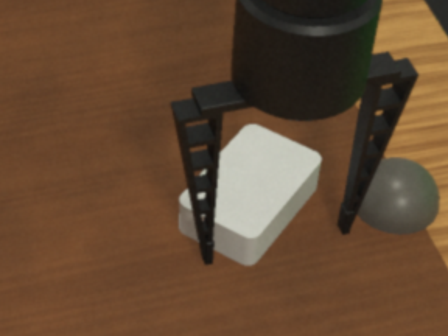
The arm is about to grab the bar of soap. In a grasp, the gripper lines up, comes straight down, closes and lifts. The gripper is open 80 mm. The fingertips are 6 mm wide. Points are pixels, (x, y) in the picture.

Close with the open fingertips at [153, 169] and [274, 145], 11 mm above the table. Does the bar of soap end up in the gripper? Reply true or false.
false
